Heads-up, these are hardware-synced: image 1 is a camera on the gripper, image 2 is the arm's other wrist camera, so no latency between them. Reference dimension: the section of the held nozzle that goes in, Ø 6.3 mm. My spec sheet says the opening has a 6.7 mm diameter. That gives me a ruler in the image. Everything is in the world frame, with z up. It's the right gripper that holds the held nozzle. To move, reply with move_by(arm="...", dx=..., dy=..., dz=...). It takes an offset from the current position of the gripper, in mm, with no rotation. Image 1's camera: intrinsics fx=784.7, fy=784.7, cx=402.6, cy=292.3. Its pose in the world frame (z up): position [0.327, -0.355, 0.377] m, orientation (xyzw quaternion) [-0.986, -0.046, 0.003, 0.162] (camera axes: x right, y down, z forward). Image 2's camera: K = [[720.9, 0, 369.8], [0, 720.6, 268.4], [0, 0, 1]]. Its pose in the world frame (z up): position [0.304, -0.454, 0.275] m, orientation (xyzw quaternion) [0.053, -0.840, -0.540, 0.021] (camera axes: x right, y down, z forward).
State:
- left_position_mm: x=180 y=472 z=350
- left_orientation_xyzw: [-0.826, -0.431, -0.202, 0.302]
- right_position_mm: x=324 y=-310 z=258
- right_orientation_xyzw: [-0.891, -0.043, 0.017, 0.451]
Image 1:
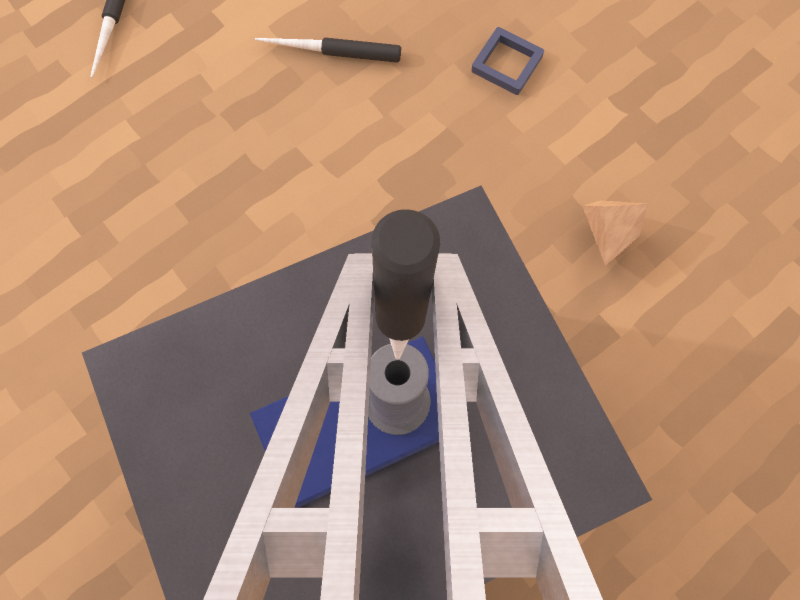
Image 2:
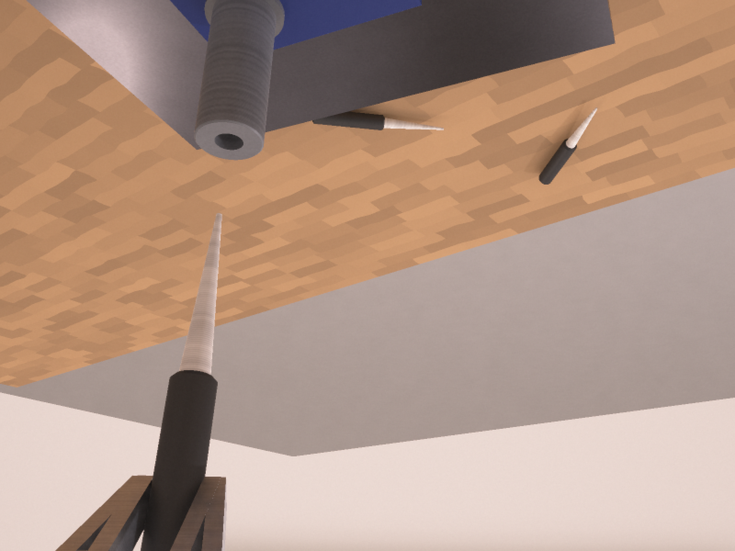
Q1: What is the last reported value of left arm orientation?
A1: [-0.826, -0.431, -0.202, 0.302]
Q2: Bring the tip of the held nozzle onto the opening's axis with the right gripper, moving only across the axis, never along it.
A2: move_by(arm="right", dx=0, dy=1, dz=0)
